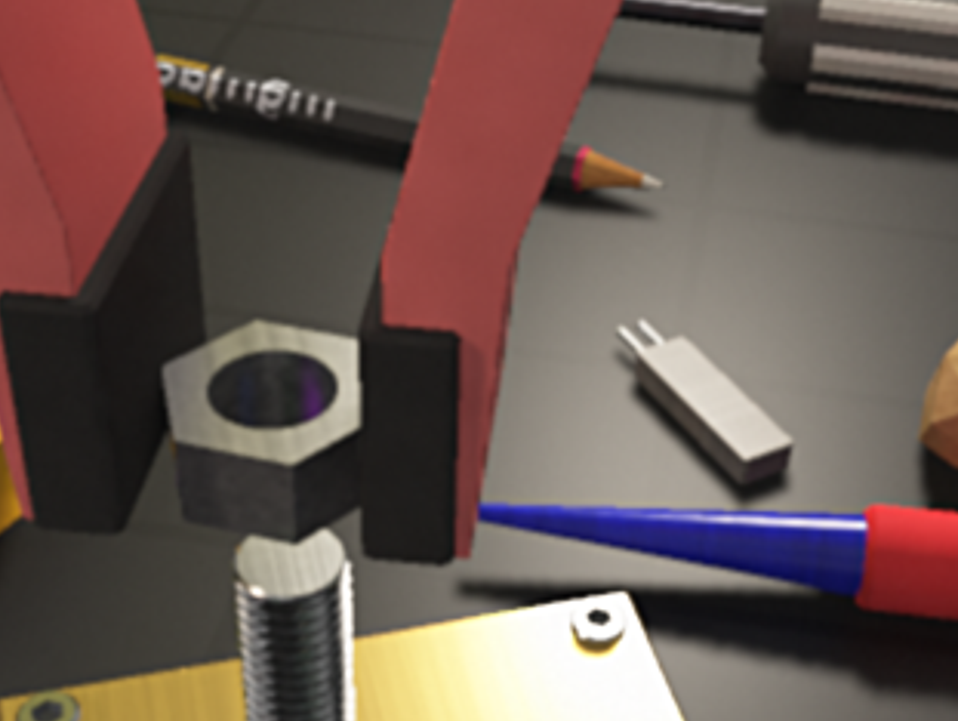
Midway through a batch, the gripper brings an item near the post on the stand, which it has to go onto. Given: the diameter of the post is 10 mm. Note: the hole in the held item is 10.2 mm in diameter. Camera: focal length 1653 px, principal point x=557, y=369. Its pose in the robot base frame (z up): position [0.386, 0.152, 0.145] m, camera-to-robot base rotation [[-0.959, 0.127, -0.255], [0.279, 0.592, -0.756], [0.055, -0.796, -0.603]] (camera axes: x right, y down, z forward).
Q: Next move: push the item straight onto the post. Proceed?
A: Not yet. Shift the item 1 mm right and 1 mm away from the camera. Then guide it straight on.
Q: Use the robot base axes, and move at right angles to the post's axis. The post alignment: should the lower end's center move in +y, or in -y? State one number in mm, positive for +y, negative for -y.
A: -1
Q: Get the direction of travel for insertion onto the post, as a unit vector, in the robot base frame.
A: [0.00, 0.00, -1.00]
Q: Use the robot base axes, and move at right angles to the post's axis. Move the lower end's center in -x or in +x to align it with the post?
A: -x
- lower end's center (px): x=278, y=471
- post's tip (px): x=290, y=558
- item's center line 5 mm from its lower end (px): x=275, y=423
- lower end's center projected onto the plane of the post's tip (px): x=284, y=570
